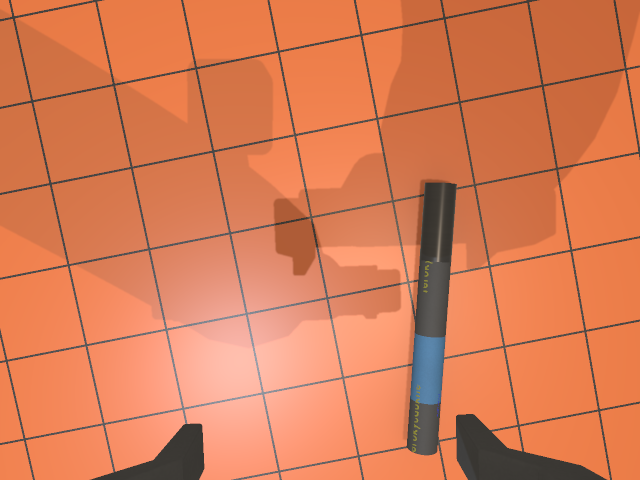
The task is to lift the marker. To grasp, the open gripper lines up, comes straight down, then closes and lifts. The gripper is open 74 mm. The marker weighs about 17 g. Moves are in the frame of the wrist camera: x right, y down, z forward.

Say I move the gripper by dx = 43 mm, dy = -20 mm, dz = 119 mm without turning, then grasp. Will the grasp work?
Yes.

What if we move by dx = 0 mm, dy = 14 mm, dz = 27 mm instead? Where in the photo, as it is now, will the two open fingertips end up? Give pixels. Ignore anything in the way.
[221, 455] and [435, 448]

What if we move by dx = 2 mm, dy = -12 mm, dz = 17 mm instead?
[220, 389] and [447, 381]

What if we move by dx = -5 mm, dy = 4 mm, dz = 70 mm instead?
[229, 388] and [400, 382]

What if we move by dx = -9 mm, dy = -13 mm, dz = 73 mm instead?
[221, 349] and [390, 343]

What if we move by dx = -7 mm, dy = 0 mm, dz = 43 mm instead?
[210, 400] and [406, 394]

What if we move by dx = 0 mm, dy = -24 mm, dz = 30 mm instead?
[223, 344] and [433, 337]
